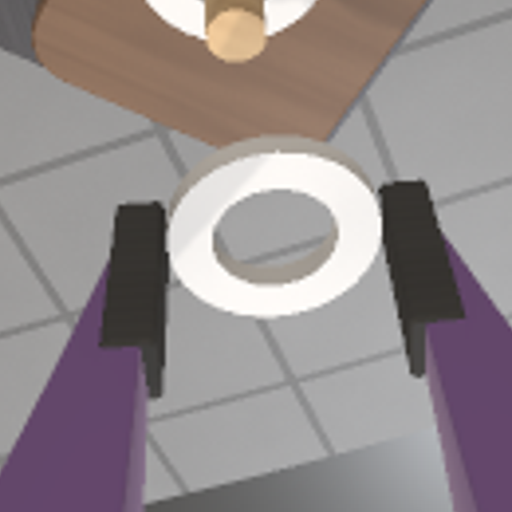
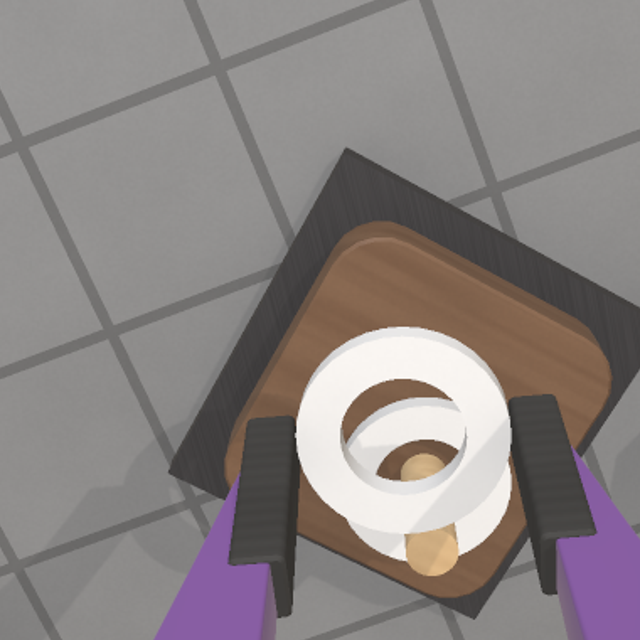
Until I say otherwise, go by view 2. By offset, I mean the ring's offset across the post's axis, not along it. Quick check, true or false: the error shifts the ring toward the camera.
True
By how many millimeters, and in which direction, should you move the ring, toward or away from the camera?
27 mm away from the camera
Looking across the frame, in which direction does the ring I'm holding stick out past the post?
To the left.
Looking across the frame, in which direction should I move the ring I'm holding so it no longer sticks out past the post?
To the right.
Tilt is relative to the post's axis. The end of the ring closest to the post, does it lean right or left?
It leans right.
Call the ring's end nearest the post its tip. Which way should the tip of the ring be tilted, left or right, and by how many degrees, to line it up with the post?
Left, 3 degrees
